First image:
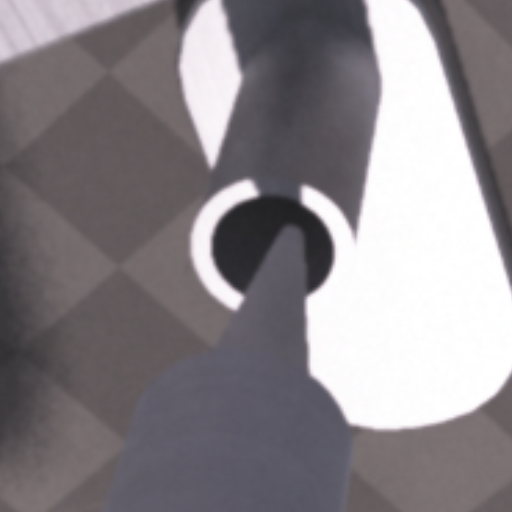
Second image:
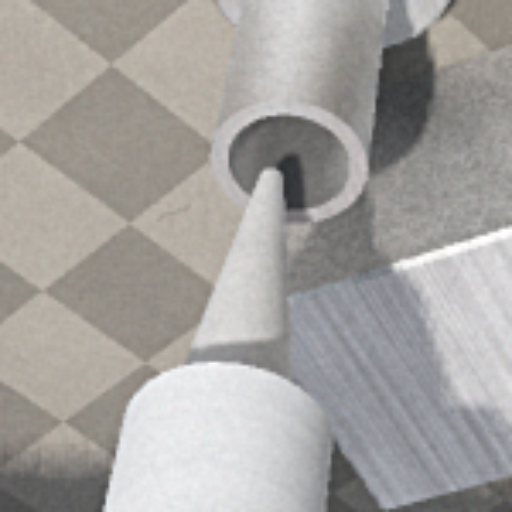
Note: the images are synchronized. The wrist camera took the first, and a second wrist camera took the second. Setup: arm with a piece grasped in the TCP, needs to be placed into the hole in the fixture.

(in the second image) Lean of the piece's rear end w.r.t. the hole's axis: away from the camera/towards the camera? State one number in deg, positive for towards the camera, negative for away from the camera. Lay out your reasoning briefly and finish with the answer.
If it were straight, the piece would be seen about 40° from end-on
It's seen about 40° from end-on
Its rear end leans 40 - 40 = 0°
Answer: 0
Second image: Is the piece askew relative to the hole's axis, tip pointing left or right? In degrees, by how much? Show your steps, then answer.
Tip at [271, 177]
30 mm back along its center line: [231, 417]
If it were straight, that would be at [230, 416]
The difference has a component of 1.4 px right
At about 12.71 px/mm, that's 1.4 / 12.71 = 0.1 mm
Its rear end leans asin(0.1 / 30) = 0° that way
Answer: 0°
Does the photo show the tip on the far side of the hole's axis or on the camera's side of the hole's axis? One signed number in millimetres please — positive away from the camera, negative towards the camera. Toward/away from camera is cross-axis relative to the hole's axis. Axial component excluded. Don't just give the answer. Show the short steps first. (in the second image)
The second image: tip at [271, 177], hole at [289, 163]
The first image: tip at [291, 236], hole at [273, 250]
Let g be the gap along the axis, d the offset away from the second image's camera, and s the offset to the right in the second image
s ≈ -1.4 mm
In the second image it looks 1.5 mm out along the axis: 0.64 g + 0.77 d = 1.5
In the first image it looks -1.6 mm out along the axis: 0.5 g - 0.86 d + 0.05 s = -1.6
Solving: g = 0.1 mm, d = 1.8 mm
Answer: 1.8
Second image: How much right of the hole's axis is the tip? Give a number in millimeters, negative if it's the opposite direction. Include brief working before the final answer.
Tip at [271, 177], hole at [289, 163]
Gap along the axis ≈ 0.2 mm
Pushed straight in, it lands at [271, 176]
Its miss has a component of 15.3 px left
Scale that way ≈ 11.21 px/mm
Offset = 15.3 / 11.21 = 1.4 mm
Answer: -1.4
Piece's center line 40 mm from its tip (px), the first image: [227, 506]
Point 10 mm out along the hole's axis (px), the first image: [258, 309]
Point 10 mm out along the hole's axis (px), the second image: [277, 236]
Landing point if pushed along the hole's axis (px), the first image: [291, 235]
